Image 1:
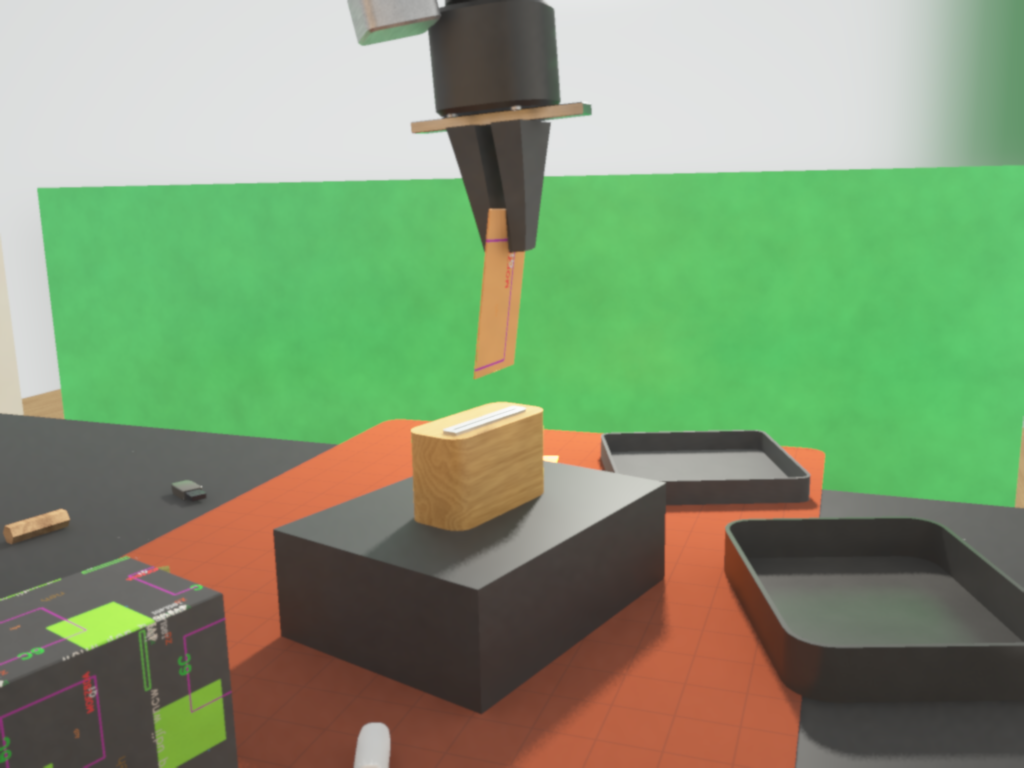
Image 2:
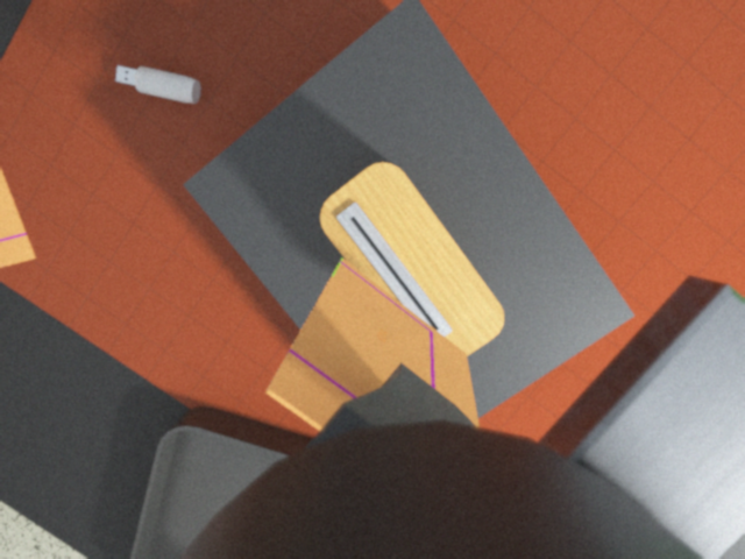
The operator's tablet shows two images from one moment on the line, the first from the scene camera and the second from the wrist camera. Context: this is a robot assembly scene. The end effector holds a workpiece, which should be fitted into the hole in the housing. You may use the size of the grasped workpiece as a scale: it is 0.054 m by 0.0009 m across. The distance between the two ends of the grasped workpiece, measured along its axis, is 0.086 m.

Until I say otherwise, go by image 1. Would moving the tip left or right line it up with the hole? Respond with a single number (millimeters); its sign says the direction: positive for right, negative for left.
-5
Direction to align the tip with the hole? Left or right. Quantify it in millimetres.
Left, 5 mm
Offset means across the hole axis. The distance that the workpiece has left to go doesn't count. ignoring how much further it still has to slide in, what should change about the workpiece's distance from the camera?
make it closer
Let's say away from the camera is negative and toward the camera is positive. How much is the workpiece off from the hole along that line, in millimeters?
-5 mm
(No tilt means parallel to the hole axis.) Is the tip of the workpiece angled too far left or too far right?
Too far left
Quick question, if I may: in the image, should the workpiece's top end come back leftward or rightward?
It should come back 7° leftward.
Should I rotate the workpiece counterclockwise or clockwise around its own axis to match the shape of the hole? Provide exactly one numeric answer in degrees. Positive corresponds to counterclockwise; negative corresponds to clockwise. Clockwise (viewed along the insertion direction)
-14
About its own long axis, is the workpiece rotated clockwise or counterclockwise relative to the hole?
Counterclockwise
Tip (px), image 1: (494, 371)
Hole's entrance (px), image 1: (486, 418)
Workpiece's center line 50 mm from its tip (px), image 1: (503, 278)
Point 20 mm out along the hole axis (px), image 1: (485, 382)
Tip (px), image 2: (404, 307)
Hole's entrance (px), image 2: (395, 275)
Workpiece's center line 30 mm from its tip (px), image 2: (401, 345)
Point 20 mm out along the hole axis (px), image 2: (394, 286)
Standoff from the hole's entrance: 25 mm
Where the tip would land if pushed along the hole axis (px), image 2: (404, 291)
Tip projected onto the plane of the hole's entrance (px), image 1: (495, 416)
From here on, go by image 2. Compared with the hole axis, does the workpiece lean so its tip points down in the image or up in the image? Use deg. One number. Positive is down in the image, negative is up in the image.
-6
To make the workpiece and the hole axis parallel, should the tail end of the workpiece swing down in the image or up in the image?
Up
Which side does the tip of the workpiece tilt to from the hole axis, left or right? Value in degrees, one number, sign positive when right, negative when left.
+2
